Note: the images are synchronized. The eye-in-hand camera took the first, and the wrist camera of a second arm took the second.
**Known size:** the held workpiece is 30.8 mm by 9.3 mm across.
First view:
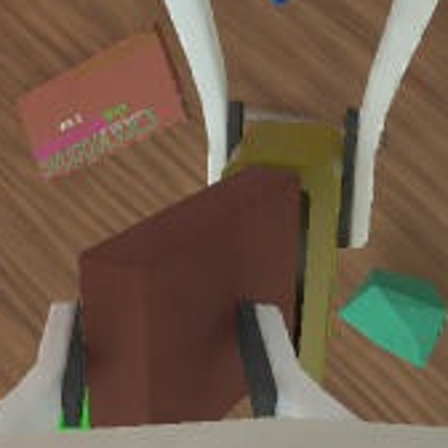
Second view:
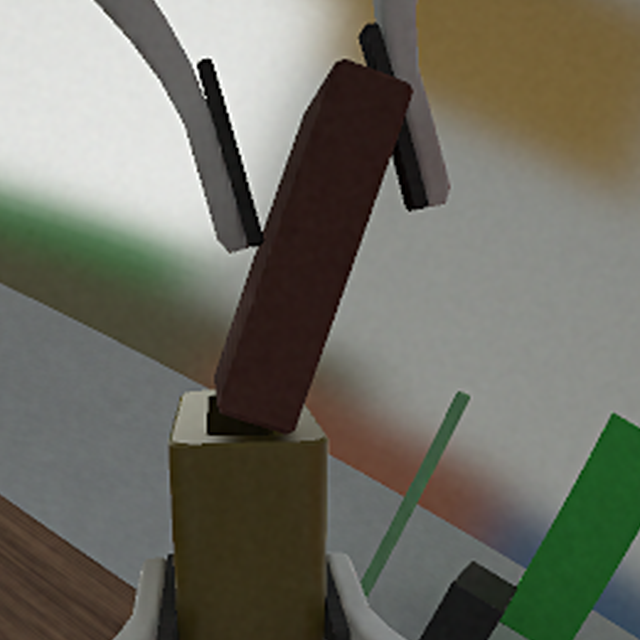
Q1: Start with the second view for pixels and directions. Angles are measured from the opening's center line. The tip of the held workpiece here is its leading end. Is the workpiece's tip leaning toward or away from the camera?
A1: It's leaning toward the camera.

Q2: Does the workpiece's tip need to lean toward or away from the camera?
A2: It needs to lean away from the camera.

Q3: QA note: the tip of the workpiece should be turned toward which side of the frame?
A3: Right

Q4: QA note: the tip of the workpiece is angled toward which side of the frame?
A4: Left

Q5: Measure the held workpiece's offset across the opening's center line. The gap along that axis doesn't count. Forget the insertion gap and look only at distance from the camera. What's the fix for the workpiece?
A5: Move it away from the camera.
